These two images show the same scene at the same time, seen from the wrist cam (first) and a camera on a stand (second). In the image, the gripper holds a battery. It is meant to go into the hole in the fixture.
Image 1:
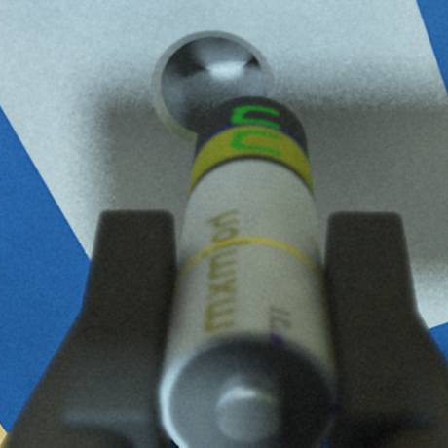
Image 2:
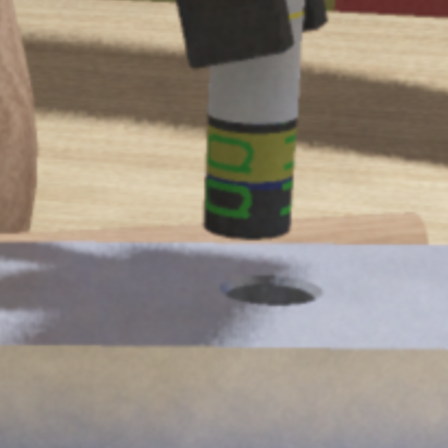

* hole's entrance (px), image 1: (213, 91)
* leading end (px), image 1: (251, 147)
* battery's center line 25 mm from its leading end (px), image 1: (250, 246)
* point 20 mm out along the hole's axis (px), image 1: (206, 150)
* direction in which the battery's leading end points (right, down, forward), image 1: [-0.02, -0.45, 0.89]
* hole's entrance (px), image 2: (270, 290)
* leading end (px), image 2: (246, 229)
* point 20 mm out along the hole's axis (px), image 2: (277, 173)
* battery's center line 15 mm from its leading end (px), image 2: (251, 139)
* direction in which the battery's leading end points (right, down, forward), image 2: [-0.01, 0.95, 0.32]
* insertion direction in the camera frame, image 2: [-0.01, 0.95, 0.32]
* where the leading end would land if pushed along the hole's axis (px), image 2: (242, 296)
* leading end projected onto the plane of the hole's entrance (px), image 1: (252, 113)
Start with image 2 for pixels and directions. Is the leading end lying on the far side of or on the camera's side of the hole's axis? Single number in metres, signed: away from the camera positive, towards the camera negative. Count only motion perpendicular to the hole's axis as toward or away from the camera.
-0.0044
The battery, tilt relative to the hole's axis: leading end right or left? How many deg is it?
0 degrees
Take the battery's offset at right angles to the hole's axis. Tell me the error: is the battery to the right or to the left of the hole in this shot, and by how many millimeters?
To the left, 4.6 millimeters
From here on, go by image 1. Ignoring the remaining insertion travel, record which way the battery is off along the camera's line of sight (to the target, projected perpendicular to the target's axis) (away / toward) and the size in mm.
Away, 3.0 mm
